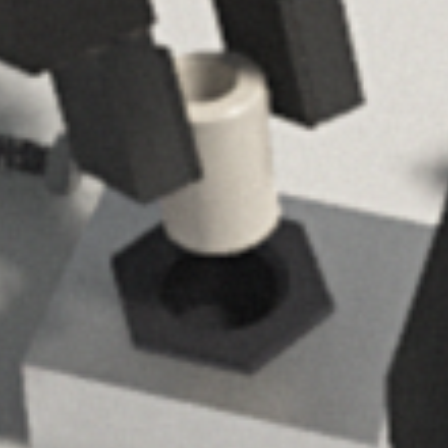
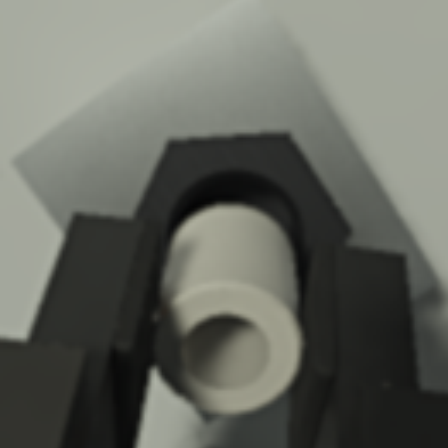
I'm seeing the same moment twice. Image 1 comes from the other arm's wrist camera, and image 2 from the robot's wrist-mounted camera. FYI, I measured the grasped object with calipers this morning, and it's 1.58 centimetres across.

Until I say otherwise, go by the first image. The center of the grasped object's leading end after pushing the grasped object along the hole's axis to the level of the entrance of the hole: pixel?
[220, 277]
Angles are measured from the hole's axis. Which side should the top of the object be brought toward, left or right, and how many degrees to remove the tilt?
Right, 6°
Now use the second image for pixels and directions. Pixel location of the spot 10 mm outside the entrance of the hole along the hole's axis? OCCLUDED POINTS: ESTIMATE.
[232, 256]
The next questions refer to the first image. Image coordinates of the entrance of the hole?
[221, 278]
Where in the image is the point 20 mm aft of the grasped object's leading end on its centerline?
[205, 97]
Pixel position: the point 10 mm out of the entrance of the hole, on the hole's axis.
[221, 230]
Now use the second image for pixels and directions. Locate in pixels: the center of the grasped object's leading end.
[231, 264]
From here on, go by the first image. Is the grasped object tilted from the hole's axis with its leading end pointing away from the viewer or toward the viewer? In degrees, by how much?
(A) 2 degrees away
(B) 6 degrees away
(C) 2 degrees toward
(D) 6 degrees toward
D
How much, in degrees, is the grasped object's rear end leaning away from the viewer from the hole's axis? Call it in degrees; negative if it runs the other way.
6
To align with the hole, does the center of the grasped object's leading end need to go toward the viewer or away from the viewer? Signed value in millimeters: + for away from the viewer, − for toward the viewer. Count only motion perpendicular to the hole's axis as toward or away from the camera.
0
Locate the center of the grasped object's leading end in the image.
[221, 214]
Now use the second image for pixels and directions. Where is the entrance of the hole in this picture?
[235, 238]
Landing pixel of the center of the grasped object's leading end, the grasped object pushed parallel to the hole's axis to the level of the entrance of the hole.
[234, 240]
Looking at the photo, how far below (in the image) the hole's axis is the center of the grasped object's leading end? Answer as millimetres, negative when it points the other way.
0
